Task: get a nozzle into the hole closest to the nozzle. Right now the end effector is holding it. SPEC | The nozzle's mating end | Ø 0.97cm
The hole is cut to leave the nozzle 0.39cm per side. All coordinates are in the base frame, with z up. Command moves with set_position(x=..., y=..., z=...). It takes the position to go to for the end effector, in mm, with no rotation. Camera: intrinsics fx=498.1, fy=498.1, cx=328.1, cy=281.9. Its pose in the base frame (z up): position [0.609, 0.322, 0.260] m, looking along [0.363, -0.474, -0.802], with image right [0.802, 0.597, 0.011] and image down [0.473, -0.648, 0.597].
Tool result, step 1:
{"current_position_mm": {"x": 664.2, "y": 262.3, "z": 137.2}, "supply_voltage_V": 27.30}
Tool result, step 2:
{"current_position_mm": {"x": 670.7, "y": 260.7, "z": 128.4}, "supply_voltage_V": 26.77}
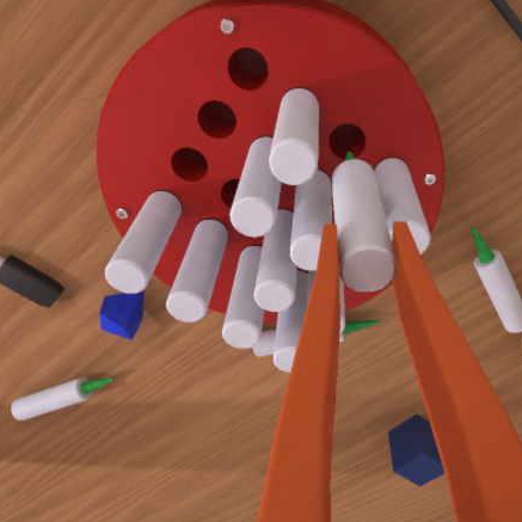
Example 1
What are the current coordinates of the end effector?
{"x": 670.7, "y": 260.7, "z": 128.4}
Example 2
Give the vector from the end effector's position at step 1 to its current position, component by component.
{"x": 6.5, "y": -1.6, "z": -8.8}
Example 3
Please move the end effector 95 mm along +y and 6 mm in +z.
set_position(x=670.7, y=355.7, z=134.4)
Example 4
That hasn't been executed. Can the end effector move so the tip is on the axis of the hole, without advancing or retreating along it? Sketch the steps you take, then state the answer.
Now at {"x": 670.7, "y": 260.7, "z": 128.4}
Move by {"x": 1.3, "y": -1.8, "z": 0.0}
x: 670.7 + 1.3 = 672.0
y: 260.7 - 1.8 = 258.9
z: 128.4 + 0.0 = 128.4
Answer: set_position(x=672.0, y=258.9, z=128.4)
